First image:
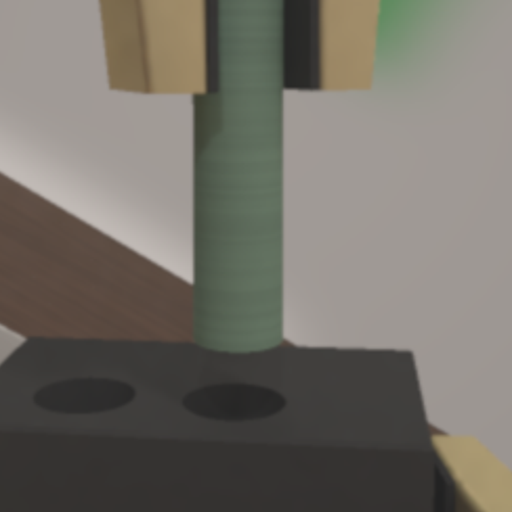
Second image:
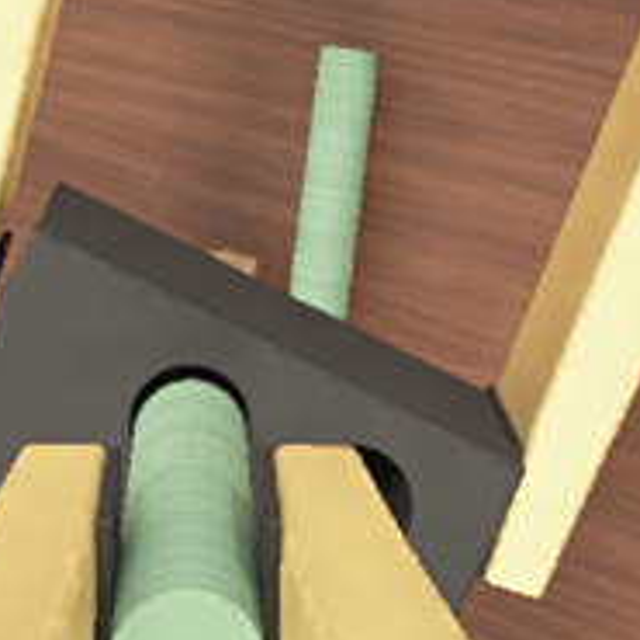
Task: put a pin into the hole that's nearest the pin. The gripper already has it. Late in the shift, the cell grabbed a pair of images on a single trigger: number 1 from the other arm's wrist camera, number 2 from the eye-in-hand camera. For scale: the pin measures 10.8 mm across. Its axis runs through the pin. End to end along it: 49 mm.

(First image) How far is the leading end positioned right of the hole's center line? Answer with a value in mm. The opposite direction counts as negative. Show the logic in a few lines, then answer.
Leading end at (238, 337), hole at (234, 401)
Gap along the axis ≈ 8.3 mm
Pushed straight in, it lands at (238, 405)
Its miss has a component of 3.8 px right
Scale that way ≈ 8.25 px/mm
Offset = 3.8 / 8.25 = 0.5 mm
Answer: +0.5

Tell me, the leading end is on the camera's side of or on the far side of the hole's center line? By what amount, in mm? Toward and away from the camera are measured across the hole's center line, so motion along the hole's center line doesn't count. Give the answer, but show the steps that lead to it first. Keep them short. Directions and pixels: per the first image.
The first image: leading end at (238, 337), hole at (234, 401)
The second image: leading end at (190, 436), hole at (189, 426)
Let g be the gap along the axis, d the offset away from the first image's camera, and s the offset to the right in the first image
s ≈ 0.5 mm
In the first image it looks 7.3 mm out along the axis: 0.94 g + 0.34 d = 7.3
In the second image it looks 1.0 mm out along the axis: 0.3 g + 0.9 d - 0.32 s = 1.0
Solving: g = 8.3 mm, d = -1.5 mm
Answer: Camera's side, 1.5 mm

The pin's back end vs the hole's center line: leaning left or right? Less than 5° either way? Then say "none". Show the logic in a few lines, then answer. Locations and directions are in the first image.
Leading end at (238, 337)
30 mm back along its center line: (238, 89)
If it were straight, that would be at (238, 89)
The difference has a component of 0.0 px right
At about 8.39 px/mm, that's 0.0 / 8.39 = 0.0 mm
Its back end leans asin(0.0 / 30) = 0° that way
Answer: none
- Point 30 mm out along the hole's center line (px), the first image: (234, 157)
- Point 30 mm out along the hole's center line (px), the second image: (187, 540)
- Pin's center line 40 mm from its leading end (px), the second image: (187, 614)
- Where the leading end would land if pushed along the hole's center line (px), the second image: (190, 410)

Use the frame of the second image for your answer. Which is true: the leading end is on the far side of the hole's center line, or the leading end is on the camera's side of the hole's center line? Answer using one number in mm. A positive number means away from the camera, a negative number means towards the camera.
-1.6
